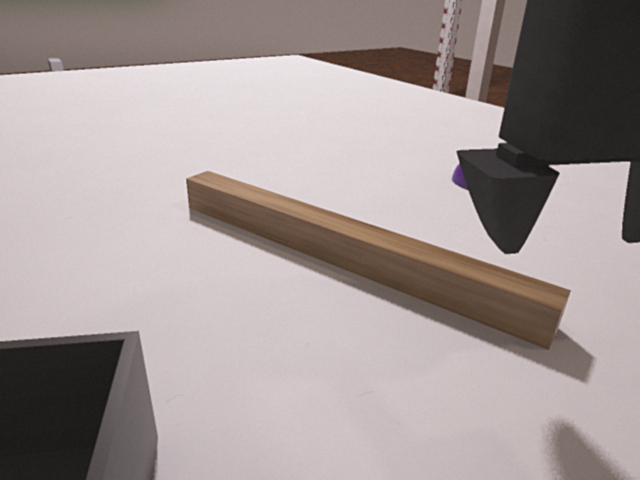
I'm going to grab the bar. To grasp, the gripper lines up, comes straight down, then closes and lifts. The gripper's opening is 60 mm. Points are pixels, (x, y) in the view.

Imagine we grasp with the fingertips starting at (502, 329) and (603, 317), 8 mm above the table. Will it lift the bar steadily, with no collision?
No.
